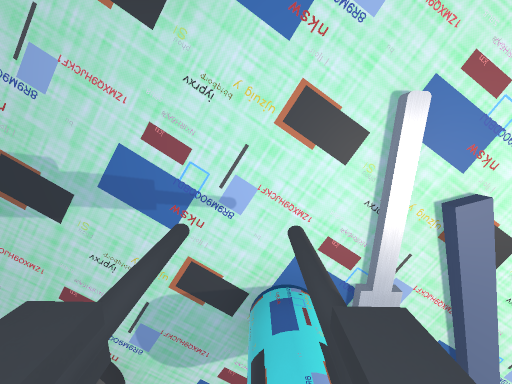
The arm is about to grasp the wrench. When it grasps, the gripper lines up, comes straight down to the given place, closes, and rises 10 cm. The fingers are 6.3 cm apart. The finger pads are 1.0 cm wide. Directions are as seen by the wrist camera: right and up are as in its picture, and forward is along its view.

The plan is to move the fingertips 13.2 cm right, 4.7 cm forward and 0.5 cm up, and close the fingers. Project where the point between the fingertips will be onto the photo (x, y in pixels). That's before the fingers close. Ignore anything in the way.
(393, 214)

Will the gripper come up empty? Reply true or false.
false
